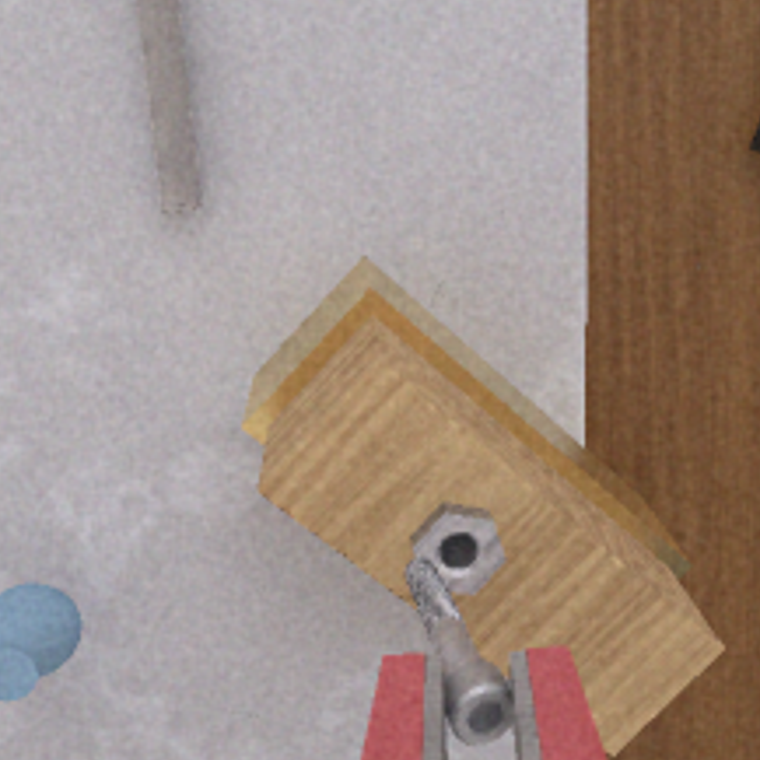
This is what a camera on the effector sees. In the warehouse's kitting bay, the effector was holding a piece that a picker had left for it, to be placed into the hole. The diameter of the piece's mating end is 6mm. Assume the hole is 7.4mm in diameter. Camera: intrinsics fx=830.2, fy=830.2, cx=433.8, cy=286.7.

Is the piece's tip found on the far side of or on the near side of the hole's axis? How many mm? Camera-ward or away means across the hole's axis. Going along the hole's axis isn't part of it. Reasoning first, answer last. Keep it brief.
Tip at (420, 570), hole at (459, 554)
Gap along the axis ≈ 7.6 mm
Pushed straight in, it lands at (416, 546)
Its miss has a component of 18.8 px to the near side
Scale that way ≈ 4.82 px/mm
Offset = 18.8 / 4.82 = 3.9 mm
Answer: near side, 3.9 mm
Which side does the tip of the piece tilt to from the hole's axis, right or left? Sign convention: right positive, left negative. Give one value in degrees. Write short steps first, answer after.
Tip at (420, 570)
30 mm back along its center line: (472, 688)
If it were straight, that would be at (443, 694)
The difference has a component of 29.5 px right
At about 7.23 px/mm, that's 29.5 / 7.23 = 4.1 mm
Its tail end leans asin(4.1 / 30) = 8° that way, so its tip points left
Answer: -8
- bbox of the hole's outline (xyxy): [439, 536, 479, 572]
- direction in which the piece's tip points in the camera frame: [-0.26, -0.23, 0.94]
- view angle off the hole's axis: 33 deg
